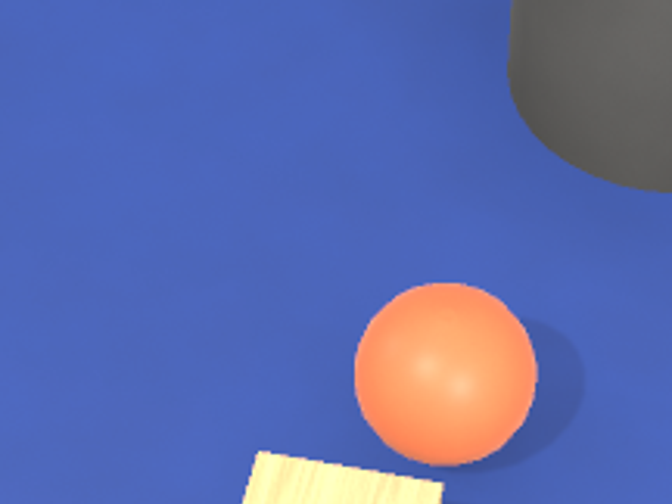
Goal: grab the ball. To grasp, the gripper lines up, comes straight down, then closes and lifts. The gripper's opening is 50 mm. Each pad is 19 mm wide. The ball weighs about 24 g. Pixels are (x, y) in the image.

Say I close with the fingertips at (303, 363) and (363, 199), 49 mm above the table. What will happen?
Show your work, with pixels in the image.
Way in: clear.
Between the pads: nothing. They close 15 mm short of it.
Answer: The fingers miss it, and close on air.
